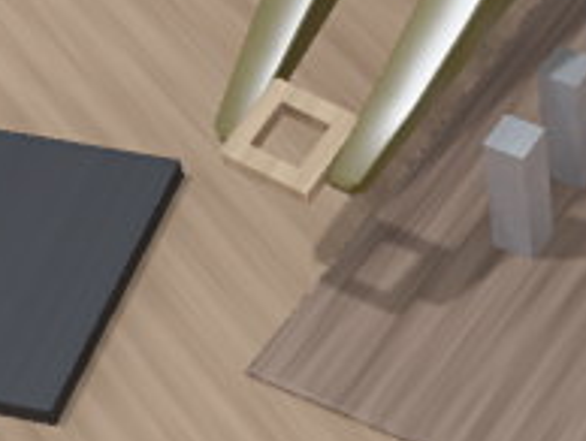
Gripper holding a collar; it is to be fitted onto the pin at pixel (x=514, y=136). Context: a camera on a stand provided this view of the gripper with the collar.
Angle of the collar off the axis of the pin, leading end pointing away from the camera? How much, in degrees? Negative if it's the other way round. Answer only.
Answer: 11.6
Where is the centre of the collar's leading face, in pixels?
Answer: (293,148)
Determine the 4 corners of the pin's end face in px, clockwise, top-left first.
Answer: (505,114), (545,128), (523,158), (482,143)
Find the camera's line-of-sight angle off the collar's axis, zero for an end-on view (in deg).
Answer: 33.6°
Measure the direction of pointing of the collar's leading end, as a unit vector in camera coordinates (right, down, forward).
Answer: [-0.02, 0.44, 0.90]
